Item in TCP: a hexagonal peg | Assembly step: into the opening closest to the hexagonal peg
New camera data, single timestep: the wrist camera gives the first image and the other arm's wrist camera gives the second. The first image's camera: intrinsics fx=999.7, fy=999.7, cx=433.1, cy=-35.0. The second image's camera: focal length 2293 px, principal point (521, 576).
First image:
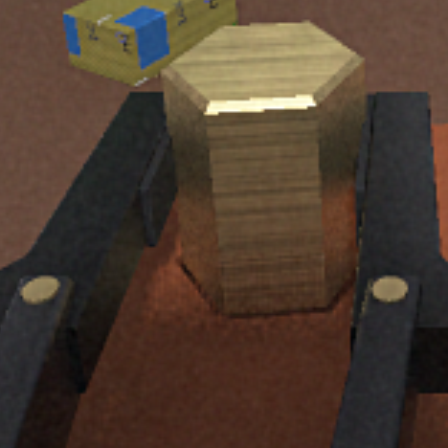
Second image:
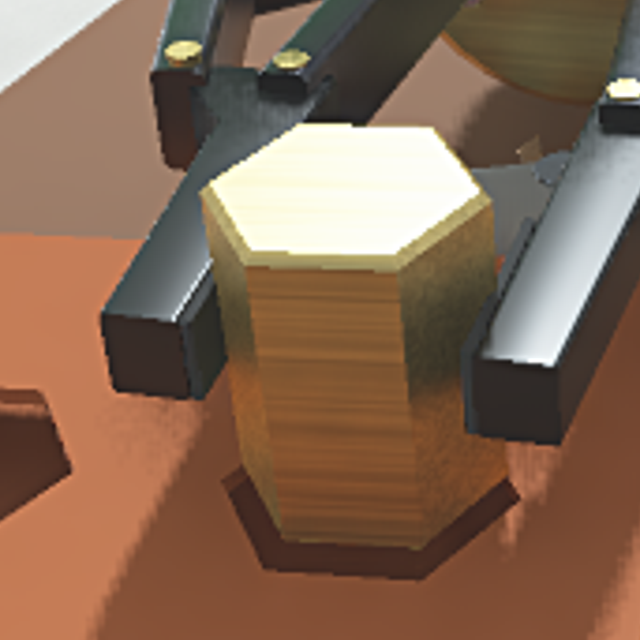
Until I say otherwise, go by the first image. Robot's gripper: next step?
Shift the hexagonal peg 2.5 mm further from the camera. Then guide it straight in.
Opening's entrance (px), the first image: (279, 252)
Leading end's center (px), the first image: (278, 260)
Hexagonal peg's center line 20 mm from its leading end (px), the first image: (271, 166)
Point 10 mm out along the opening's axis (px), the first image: (276, 207)
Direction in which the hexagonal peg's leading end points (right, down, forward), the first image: [0.00, 0.92, 0.38]
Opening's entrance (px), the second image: (370, 489)
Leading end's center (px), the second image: (375, 475)
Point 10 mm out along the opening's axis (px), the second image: (362, 424)
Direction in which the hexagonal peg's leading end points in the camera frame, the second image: [0.04, 0.75, 0.66]
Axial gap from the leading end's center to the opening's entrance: 0.3 mm
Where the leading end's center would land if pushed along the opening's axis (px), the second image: (375, 477)
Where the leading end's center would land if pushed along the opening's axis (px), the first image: (278, 262)

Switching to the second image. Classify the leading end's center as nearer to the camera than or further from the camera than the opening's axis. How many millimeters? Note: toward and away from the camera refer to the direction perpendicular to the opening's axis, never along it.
2.4 mm further

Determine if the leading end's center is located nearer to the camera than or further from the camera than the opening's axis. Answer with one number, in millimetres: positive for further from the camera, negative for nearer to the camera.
2.4
